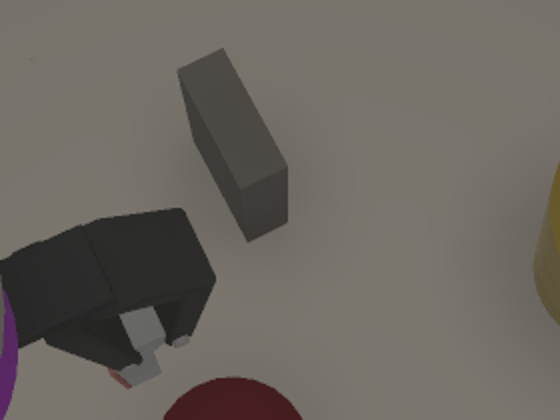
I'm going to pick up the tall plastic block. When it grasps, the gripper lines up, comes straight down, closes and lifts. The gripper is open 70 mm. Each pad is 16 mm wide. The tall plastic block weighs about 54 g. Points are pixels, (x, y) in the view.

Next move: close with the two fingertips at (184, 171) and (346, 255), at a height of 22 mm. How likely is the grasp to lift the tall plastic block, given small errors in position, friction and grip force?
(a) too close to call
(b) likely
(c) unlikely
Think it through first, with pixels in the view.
Way in: clear.
The fingers overlap it by 45 mm from their tips.
They meet a corner or a slope.
That's too steep for friction to hold.
Answer: c
